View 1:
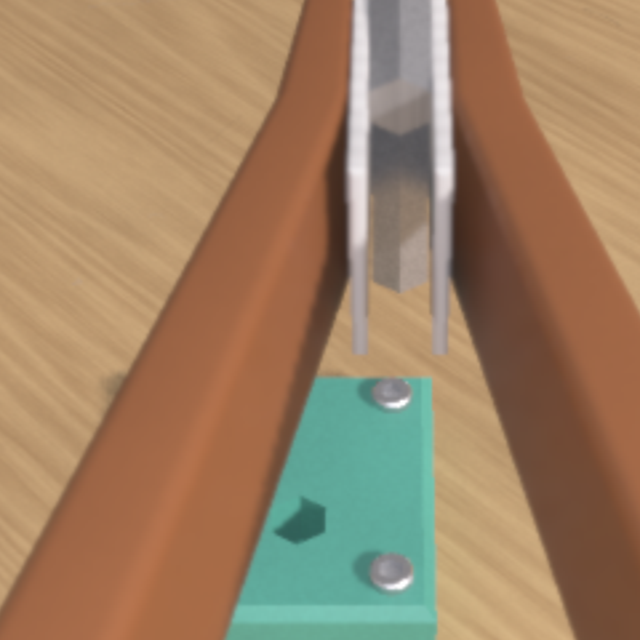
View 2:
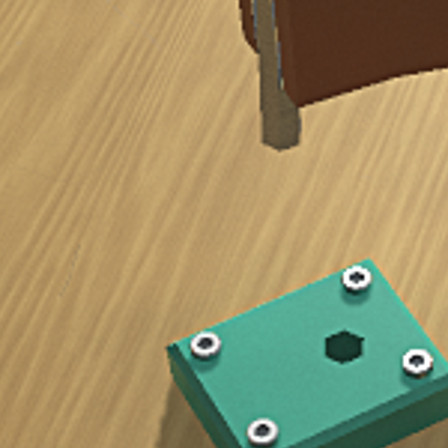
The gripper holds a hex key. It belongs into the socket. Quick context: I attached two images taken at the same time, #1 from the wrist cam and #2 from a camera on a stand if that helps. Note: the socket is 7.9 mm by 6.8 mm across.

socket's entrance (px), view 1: (298, 519)
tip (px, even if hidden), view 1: (400, 272)
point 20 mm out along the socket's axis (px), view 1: (292, 410)
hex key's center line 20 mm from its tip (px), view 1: (400, 141)
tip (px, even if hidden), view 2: (281, 138)
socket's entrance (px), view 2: (343, 347)
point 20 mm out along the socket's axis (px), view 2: (336, 270)
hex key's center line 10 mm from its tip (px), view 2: (280, 91)
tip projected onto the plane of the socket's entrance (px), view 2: (301, 302)
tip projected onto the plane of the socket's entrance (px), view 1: (400, 509)

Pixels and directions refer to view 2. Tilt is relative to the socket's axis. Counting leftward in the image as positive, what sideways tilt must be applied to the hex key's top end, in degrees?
3.8°

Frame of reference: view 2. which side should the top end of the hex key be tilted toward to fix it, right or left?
left

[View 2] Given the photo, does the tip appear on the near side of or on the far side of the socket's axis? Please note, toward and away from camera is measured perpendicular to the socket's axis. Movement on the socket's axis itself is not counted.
far side

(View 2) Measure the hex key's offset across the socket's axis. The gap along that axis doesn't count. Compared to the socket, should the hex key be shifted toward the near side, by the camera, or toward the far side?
Toward the near side, 11.1 mm.
